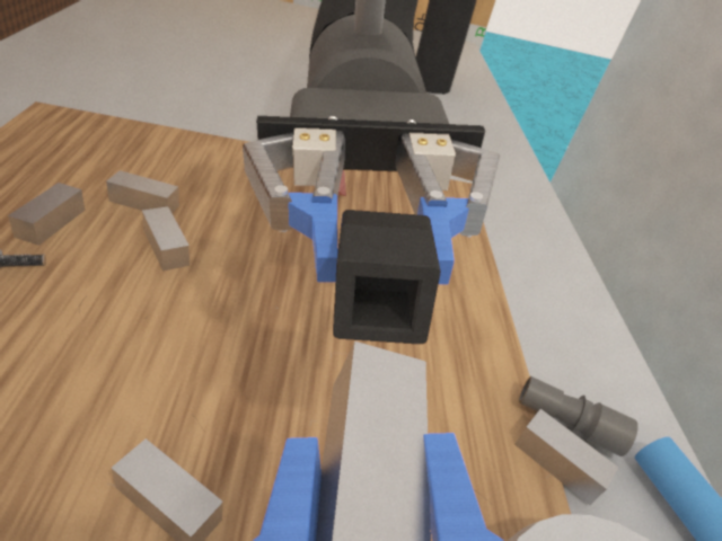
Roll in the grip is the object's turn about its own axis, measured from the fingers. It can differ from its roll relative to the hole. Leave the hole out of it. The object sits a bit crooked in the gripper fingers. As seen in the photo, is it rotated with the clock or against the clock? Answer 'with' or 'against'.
with

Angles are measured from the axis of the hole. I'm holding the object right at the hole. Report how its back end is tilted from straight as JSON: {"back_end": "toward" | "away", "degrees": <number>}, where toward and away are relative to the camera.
{"back_end": "away", "degrees": 6}

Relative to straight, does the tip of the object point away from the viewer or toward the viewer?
toward

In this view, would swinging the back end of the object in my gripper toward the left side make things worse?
Yes

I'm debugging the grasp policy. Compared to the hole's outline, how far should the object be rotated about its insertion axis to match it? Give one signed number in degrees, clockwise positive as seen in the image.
-15°

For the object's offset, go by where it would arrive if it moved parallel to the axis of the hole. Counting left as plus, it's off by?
2.1 mm

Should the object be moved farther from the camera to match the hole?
Yes

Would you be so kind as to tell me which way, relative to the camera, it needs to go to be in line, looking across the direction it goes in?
Away from the camera

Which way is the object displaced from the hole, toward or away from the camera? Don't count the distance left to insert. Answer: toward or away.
toward
